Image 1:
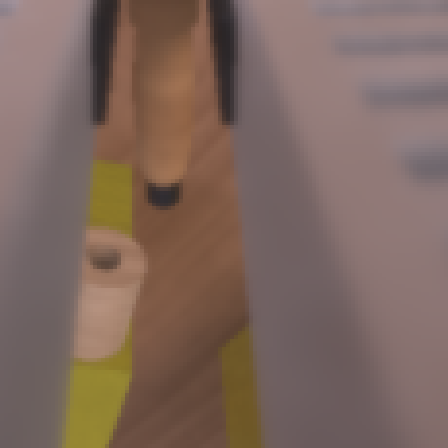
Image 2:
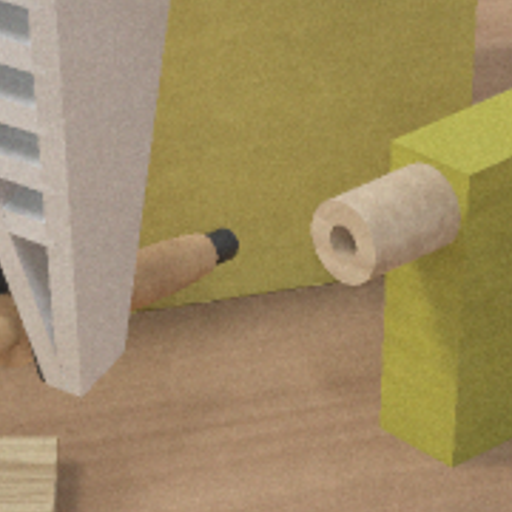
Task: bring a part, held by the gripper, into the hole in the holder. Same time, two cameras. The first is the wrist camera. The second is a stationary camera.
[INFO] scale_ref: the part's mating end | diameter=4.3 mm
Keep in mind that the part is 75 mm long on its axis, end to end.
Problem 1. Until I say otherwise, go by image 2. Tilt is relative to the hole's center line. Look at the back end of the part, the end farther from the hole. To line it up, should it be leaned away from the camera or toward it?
Away
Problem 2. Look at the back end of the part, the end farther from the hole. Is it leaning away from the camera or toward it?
Toward it
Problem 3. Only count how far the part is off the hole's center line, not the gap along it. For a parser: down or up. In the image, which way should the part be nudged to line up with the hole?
down
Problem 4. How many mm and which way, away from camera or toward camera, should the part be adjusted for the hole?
1.1 mm toward the camera.
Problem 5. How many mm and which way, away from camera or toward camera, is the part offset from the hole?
1.1 mm away from the camera.
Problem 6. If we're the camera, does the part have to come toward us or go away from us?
toward us
